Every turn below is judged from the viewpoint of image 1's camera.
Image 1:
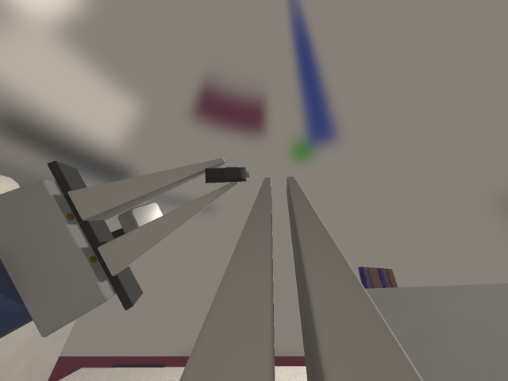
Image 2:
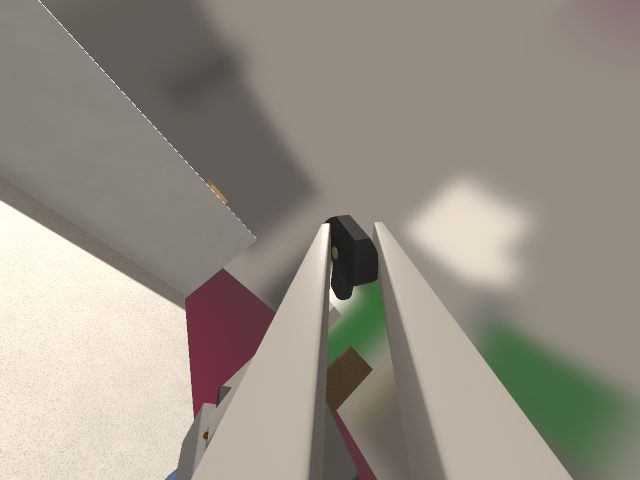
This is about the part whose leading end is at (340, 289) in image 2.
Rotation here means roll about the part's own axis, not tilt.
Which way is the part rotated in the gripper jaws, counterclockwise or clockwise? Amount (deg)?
clockwise, 23.5 degrees
